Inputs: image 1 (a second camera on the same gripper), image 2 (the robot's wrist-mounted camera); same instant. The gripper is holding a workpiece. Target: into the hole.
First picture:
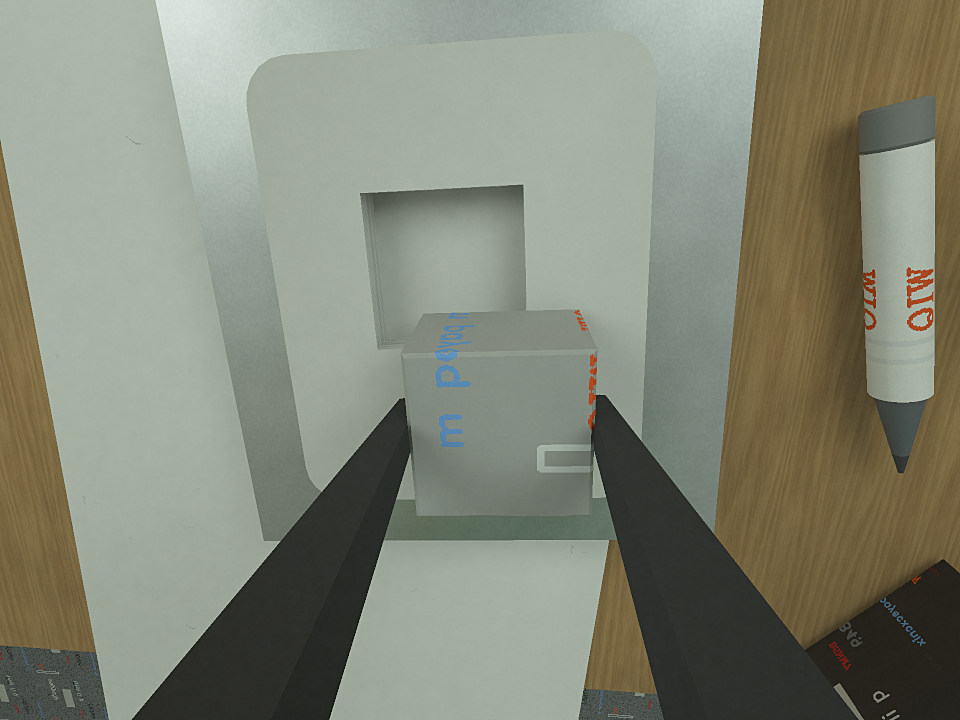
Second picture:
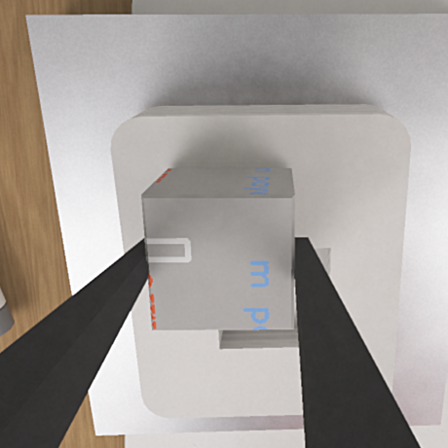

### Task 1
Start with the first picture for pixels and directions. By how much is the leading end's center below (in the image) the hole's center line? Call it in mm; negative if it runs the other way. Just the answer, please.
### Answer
29.2
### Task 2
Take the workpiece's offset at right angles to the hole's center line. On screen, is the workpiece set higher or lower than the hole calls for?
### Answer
lower
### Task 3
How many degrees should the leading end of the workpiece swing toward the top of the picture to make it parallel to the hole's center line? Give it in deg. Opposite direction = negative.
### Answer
-3
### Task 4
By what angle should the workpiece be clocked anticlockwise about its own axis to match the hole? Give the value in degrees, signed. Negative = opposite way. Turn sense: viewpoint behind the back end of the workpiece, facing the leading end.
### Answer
1
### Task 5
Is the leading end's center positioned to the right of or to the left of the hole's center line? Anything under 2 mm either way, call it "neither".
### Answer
right
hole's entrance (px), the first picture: (446, 271)
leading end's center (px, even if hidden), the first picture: (502, 381)
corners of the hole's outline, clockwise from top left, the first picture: (359, 193), (523, 184), (527, 345), (377, 349)
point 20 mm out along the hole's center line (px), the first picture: (435, 284)
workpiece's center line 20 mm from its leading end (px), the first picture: (501, 415)
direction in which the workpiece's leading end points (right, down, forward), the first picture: [0.05, -0.35, 0.94]
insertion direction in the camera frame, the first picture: [0.06, -0.30, 0.95]
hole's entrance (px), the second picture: (273, 300)
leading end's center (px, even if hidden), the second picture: (232, 225)
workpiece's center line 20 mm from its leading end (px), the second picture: (225, 248)
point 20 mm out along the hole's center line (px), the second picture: (273, 334)
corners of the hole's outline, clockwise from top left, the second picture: (213, 250), (330, 247), (328, 346), (219, 349)
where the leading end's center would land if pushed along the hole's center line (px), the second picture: (232, 223)
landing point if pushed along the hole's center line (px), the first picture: (502, 380)
